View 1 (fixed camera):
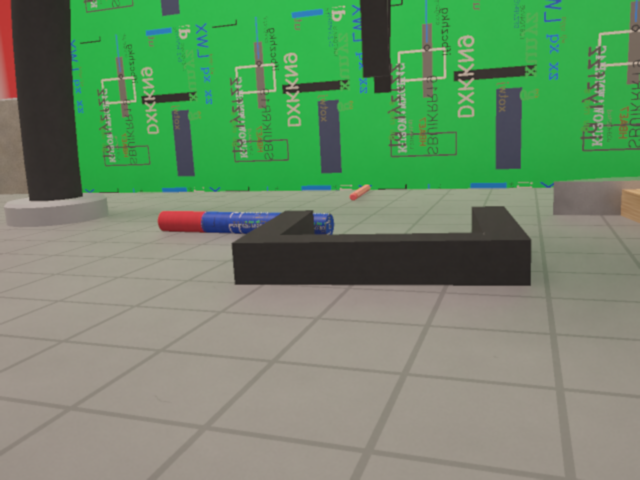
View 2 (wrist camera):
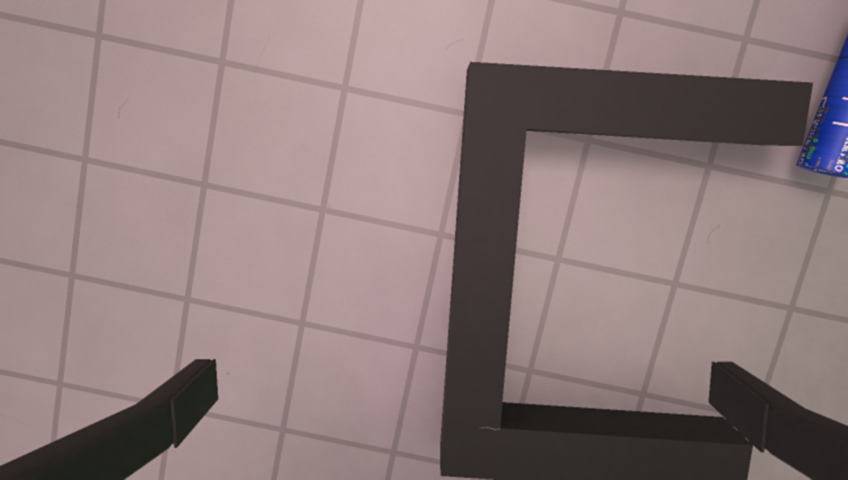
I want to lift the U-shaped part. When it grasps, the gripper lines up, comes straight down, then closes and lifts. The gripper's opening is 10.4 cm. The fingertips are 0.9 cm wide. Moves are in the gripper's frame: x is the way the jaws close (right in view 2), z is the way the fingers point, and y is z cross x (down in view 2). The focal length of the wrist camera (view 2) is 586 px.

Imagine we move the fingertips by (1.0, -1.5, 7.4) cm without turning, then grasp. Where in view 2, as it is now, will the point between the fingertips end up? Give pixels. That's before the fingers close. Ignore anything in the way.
(483, 247)

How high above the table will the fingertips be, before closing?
1.6 cm

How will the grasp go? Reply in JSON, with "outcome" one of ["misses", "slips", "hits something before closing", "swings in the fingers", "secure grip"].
{"outcome": "secure grip"}
